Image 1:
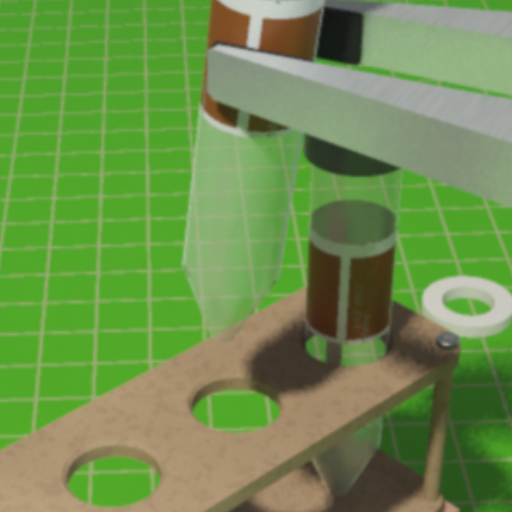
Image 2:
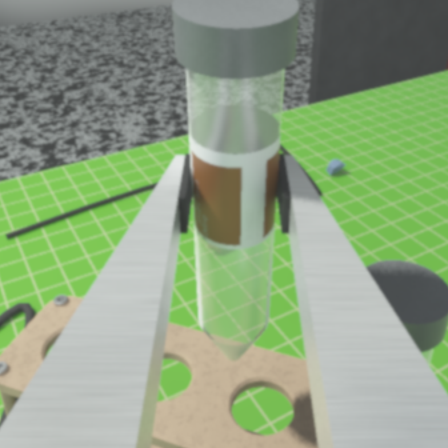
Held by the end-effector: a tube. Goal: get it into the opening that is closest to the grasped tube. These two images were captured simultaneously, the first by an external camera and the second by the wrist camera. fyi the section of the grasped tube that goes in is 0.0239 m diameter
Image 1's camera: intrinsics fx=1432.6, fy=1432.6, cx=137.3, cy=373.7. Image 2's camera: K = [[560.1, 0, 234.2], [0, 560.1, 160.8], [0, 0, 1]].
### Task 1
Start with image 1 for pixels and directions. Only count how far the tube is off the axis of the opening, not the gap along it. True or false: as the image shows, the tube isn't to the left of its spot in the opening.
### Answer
False
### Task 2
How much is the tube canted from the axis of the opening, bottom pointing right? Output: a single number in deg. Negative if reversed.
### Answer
-6.3
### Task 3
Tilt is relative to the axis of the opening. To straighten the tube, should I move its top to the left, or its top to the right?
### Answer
Top to the left
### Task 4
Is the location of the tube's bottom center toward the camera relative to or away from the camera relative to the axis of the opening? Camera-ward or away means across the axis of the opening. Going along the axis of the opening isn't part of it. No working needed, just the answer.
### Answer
toward
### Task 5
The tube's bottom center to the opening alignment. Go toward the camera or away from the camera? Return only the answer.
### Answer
away
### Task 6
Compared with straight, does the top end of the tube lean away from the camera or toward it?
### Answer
toward
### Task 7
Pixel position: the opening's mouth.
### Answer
[236, 401]
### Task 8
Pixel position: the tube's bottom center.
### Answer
[222, 334]
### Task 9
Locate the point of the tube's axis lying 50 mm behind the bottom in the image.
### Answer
[244, 166]
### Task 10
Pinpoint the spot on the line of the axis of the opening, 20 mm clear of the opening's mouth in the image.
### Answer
[236, 342]
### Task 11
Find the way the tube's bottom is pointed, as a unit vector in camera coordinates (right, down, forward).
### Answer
[-0.07, 0.76, 0.64]
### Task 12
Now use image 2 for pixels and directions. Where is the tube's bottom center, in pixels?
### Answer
[233, 353]
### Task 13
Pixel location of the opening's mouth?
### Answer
[262, 404]
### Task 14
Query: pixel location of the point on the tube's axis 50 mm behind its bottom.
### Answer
[234, 256]
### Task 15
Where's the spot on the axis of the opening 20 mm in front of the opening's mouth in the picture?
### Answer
[264, 369]
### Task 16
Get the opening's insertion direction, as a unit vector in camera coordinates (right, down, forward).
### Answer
[0.00, 0.87, 0.49]
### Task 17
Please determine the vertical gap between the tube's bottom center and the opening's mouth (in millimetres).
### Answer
29.9 mm
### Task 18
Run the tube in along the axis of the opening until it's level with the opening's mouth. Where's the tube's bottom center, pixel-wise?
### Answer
[233, 408]
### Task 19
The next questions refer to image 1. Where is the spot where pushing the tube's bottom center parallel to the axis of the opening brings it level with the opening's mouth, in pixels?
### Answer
[222, 426]
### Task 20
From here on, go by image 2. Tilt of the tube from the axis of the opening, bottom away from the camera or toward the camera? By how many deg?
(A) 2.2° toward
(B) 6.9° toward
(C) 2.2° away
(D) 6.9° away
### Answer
D
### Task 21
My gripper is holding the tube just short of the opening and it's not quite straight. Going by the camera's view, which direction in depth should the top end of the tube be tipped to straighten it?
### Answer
Away from the camera
